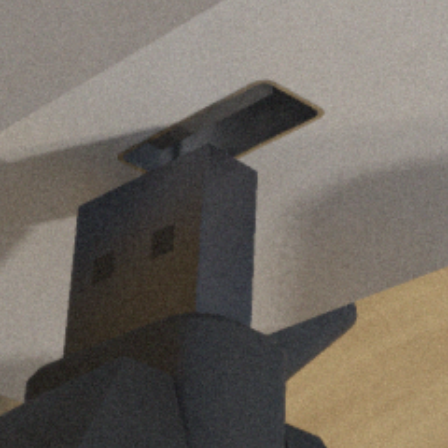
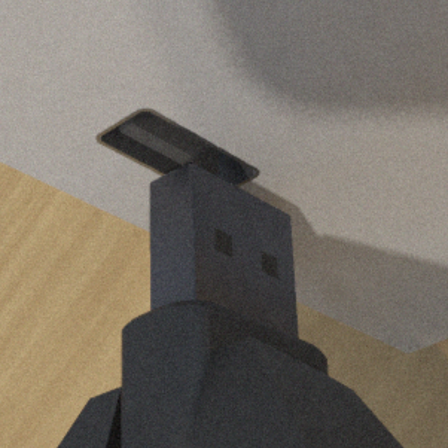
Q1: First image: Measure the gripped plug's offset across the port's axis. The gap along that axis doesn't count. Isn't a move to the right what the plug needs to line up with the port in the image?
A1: Yes

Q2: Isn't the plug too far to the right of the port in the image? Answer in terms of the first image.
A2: No

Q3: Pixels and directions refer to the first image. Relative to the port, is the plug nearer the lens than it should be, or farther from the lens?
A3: Farther

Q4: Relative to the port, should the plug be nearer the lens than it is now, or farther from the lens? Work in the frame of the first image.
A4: Nearer

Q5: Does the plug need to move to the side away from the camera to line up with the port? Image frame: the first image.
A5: No

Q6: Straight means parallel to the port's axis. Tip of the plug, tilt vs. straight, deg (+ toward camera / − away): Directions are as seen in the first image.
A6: -1.6°

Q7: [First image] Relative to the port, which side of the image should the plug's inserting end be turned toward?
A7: Left

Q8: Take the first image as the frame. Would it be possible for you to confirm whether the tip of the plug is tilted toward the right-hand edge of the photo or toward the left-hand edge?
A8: It is tilted toward the right-hand edge.

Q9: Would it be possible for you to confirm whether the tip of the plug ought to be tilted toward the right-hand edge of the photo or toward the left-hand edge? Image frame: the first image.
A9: It ought to be tilted toward the left-hand edge.
